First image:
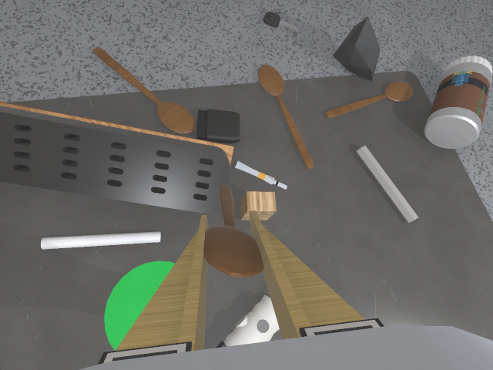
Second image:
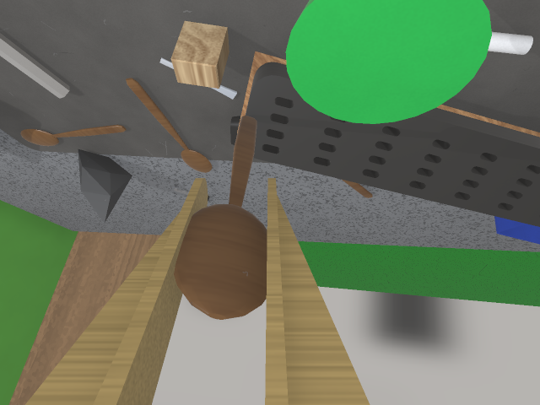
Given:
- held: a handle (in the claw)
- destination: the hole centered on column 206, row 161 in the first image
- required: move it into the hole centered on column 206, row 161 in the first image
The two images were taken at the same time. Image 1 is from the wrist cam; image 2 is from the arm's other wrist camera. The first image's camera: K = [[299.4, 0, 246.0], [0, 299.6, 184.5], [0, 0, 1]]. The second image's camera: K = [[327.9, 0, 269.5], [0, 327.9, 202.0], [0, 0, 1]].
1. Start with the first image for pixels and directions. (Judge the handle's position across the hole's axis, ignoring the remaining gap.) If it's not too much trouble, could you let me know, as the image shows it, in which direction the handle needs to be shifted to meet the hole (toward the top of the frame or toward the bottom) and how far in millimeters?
Toward the top of the frame, 17 mm
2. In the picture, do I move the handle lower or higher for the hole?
Move it higher in the picture.
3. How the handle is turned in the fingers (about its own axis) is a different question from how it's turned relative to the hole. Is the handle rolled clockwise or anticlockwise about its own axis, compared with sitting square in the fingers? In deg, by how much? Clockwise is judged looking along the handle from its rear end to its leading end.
clockwise, 19 deg
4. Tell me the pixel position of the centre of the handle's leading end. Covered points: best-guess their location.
(224, 184)
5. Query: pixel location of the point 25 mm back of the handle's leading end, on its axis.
(225, 193)
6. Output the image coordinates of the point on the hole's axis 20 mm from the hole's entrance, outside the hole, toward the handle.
(205, 166)
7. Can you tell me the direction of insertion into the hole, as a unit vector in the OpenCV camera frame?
[-0.10, -0.23, 0.97]
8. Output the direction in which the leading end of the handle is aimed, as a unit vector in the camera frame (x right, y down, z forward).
[-0.10, -0.23, 0.97]
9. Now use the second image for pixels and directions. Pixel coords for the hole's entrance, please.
(270, 148)
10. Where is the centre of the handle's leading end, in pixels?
(249, 118)
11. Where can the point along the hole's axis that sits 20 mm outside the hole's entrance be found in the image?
(271, 164)
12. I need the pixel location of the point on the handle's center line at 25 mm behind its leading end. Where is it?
(246, 134)
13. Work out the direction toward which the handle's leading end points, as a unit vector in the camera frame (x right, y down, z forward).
[0.00, -0.54, 0.84]
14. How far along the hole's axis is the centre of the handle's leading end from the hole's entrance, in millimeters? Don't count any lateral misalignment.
0 mm
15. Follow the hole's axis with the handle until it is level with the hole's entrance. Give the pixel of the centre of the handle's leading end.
(249, 117)
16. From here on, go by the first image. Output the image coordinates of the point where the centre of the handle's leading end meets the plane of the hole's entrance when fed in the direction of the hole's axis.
(224, 184)
